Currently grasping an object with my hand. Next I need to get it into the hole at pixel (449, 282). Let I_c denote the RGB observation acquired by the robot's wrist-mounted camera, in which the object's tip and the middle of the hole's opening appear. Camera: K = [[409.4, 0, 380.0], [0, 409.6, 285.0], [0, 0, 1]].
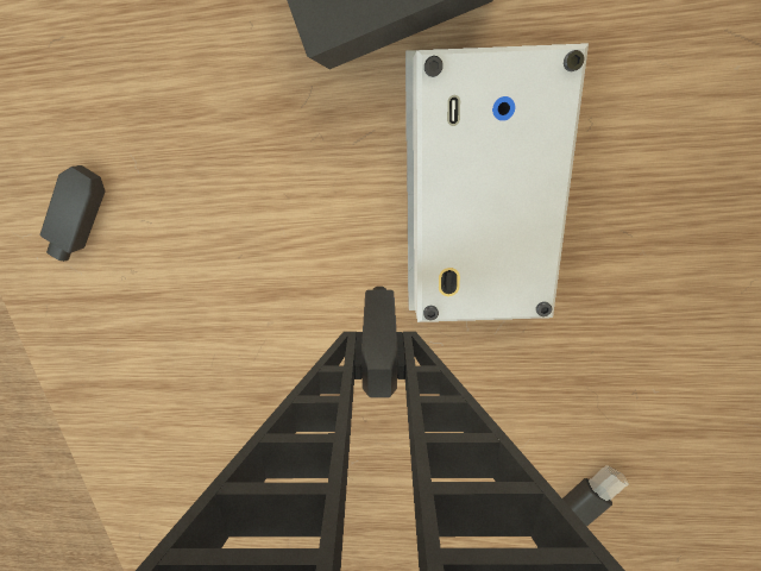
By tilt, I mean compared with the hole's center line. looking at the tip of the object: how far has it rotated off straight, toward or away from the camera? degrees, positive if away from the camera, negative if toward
-6°

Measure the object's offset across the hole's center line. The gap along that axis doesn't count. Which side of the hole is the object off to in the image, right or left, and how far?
Left, 28.6 mm

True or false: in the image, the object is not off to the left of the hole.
False
